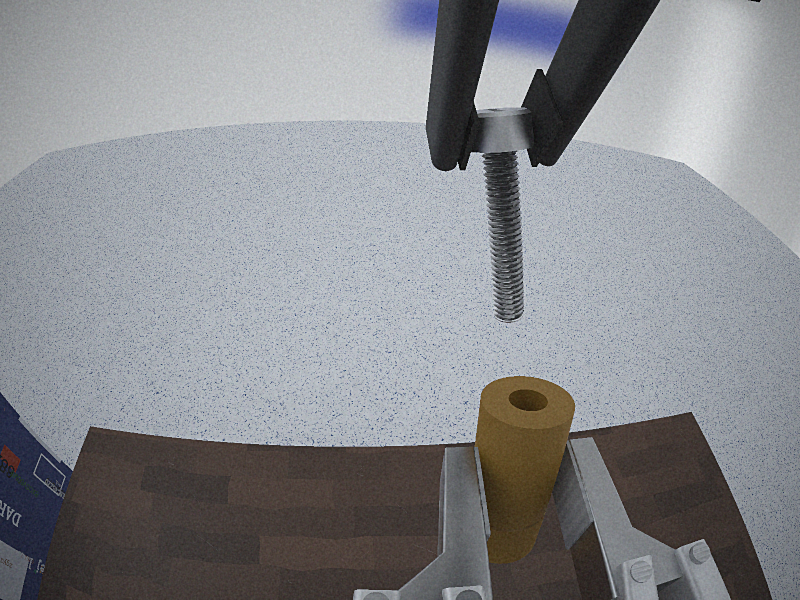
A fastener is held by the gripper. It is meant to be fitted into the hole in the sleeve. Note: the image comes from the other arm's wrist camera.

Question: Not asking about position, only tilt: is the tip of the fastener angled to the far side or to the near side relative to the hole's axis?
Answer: Far side

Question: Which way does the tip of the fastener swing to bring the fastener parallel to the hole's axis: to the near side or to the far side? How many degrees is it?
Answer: Near side, 12°

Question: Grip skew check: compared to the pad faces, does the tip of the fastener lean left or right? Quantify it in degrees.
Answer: Right, 4°

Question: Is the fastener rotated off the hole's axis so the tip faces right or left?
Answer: Right

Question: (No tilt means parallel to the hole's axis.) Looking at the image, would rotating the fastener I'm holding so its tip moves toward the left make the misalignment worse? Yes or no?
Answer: No

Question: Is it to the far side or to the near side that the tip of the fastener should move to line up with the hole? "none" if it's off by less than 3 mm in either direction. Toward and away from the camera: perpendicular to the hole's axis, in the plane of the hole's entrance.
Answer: Near side
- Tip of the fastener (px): (508, 315)
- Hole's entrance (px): (528, 399)
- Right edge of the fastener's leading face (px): (523, 315)
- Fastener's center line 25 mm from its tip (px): (504, 222)
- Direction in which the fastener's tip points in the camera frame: [0.16, 0.86, 0.48]
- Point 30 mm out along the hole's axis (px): (547, 262)
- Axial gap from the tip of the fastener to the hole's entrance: 10.2 mm
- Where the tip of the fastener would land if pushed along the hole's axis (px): (504, 350)
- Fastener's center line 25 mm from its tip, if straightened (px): (516, 217)
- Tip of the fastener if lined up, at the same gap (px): (535, 357)
